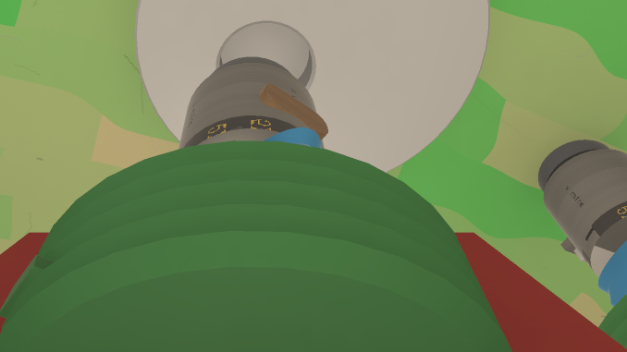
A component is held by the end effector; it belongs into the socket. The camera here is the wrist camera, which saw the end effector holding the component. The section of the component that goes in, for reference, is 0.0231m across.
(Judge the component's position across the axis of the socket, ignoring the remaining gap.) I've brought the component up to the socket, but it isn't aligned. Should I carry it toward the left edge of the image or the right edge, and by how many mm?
The right edge, 4 mm

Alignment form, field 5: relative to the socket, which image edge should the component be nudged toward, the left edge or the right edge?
Right edge
